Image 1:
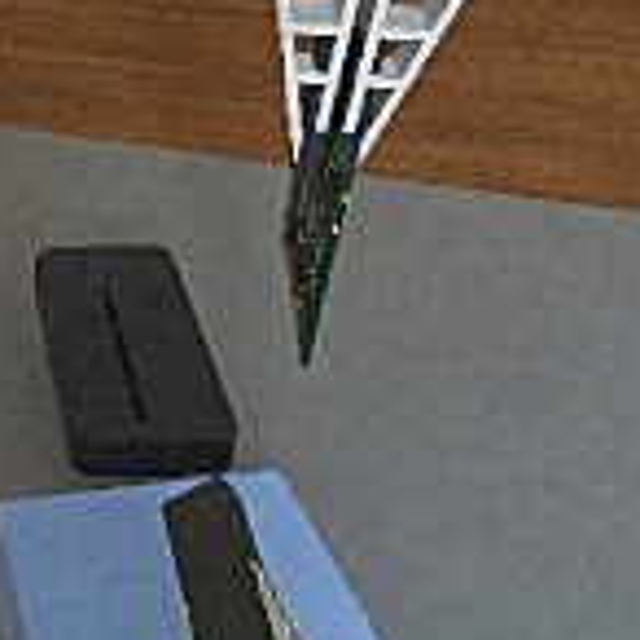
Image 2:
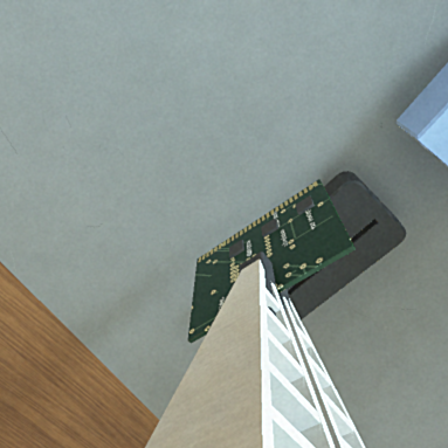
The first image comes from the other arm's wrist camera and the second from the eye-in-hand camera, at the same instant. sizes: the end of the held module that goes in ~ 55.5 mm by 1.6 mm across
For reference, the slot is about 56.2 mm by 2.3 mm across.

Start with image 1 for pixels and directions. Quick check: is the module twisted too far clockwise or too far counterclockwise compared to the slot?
clockwise
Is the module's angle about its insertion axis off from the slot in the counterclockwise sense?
No.
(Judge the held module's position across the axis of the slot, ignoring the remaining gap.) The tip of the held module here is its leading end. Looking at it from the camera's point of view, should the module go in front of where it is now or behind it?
front
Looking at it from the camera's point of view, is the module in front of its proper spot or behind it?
behind
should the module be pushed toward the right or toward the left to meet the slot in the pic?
toward the left
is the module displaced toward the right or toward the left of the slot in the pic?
toward the right
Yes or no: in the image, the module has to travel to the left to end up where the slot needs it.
Yes
